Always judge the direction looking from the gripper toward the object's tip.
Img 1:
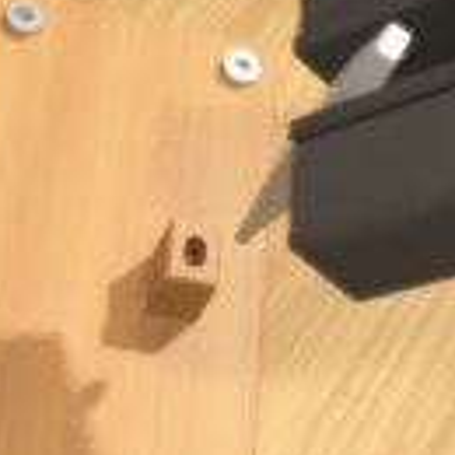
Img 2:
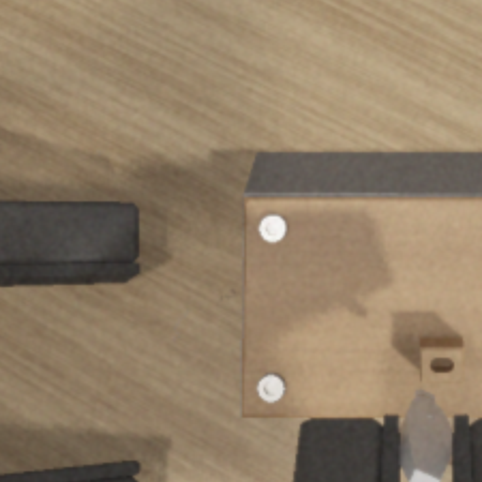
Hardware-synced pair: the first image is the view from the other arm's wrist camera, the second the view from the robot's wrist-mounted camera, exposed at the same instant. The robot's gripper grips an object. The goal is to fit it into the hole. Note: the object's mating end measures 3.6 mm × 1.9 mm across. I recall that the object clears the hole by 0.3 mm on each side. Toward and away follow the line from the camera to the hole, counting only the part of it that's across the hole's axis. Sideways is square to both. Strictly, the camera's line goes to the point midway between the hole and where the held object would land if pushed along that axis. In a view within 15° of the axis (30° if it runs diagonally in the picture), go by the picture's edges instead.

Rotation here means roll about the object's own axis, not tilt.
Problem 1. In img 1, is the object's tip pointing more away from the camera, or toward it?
Away
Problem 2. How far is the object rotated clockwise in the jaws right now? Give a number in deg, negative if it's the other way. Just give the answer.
24.1
